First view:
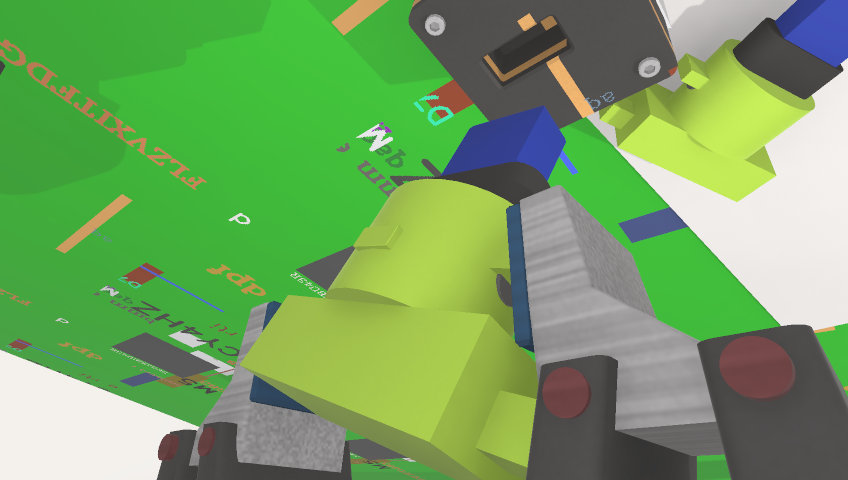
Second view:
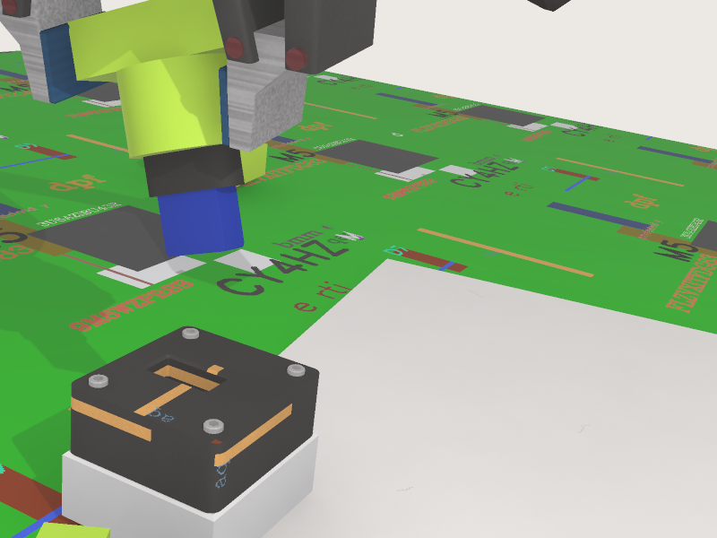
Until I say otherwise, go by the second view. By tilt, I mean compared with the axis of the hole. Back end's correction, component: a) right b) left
a
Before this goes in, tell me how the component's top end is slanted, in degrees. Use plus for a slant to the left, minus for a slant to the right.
+12°
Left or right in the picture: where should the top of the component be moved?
Right
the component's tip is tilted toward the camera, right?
yes
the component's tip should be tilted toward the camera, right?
no
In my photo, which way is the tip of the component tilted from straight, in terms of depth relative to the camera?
Toward the camera
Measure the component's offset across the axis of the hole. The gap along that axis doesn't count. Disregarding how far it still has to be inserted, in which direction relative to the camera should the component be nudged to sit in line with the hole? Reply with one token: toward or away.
toward
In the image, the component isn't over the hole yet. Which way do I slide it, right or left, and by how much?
Left, 3.0 mm
